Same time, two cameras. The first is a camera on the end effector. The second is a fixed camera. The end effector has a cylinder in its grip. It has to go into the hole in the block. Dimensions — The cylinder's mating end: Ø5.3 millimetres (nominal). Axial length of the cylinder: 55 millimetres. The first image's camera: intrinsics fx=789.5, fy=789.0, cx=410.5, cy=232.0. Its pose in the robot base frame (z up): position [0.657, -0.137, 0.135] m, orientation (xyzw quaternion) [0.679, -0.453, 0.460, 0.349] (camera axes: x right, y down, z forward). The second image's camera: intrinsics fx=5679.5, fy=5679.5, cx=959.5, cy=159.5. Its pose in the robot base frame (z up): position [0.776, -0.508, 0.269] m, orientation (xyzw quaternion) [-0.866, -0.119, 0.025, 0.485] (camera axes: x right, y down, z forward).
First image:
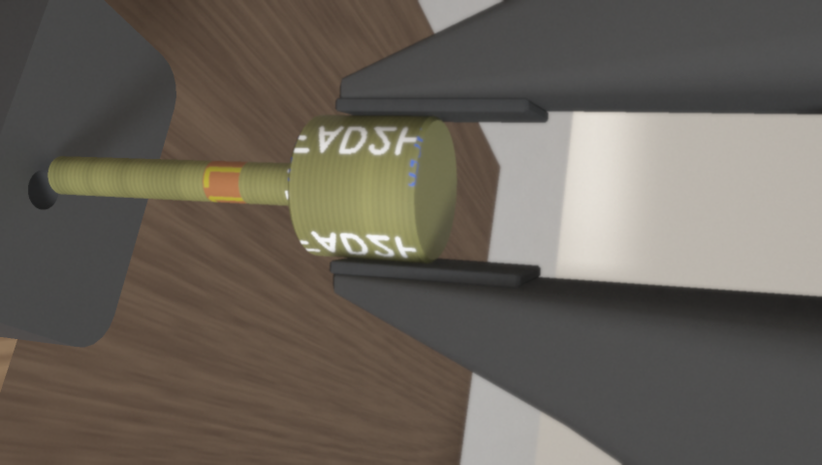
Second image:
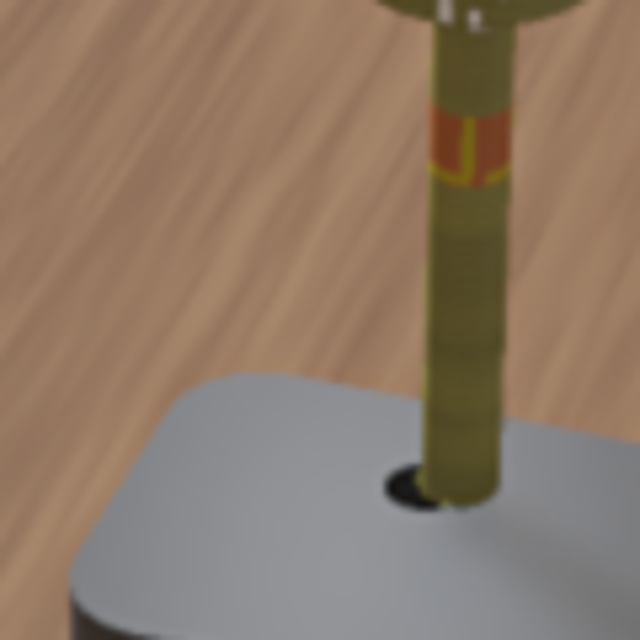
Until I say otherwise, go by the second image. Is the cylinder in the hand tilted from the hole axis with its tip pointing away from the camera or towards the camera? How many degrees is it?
0°

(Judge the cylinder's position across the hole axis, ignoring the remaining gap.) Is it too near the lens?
Yes

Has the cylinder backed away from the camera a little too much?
No
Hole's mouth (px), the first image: x=43, y=189
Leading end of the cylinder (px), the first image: x=60, y=175
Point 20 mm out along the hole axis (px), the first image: x=166, y=195
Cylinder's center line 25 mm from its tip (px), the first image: x=216, y=181
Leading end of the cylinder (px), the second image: x=460, y=487
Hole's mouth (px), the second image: x=424, y=487
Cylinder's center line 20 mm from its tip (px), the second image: x=468, y=229
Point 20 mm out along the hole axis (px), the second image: x=431, y=230
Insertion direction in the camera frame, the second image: [-0.07, 0.85, 0.53]
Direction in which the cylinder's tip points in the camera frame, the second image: [-0.07, 0.85, 0.53]
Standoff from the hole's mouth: 1.2 mm
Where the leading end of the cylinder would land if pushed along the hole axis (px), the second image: x=459, y=502
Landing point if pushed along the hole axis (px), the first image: x=54, y=174

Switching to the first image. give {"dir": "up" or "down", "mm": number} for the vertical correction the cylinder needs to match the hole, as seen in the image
{"dir": "down", "mm": 2.1}

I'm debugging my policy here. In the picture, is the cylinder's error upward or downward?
Upward

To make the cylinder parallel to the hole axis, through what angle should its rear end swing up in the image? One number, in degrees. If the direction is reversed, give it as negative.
0
